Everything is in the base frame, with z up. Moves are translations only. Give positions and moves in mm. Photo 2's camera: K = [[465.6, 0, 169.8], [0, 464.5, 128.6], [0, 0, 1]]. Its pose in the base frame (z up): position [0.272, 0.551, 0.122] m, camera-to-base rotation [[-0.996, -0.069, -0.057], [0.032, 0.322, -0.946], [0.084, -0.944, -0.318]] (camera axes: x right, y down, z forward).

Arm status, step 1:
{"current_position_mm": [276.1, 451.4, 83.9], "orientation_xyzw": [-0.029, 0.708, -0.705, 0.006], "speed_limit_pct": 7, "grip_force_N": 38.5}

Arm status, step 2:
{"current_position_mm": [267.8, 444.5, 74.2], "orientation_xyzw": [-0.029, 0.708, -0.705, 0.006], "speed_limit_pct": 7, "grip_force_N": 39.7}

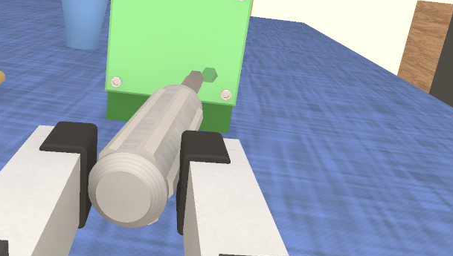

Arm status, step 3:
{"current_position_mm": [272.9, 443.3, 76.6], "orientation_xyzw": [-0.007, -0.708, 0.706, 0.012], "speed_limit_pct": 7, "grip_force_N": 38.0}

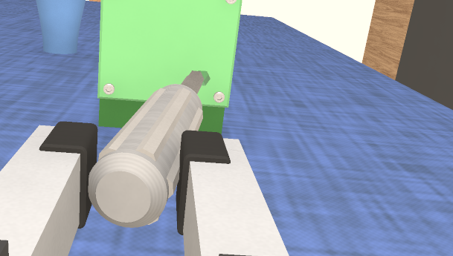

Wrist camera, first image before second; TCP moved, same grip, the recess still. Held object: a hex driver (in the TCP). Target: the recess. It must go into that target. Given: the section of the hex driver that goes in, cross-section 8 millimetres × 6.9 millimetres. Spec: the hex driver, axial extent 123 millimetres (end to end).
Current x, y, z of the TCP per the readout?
[272.9, 443.3, 76.6]
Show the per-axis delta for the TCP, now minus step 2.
[5.1, -1.2, 2.4]
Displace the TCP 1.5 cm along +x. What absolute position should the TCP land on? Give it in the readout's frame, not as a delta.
[287.9, 443.3, 76.6]
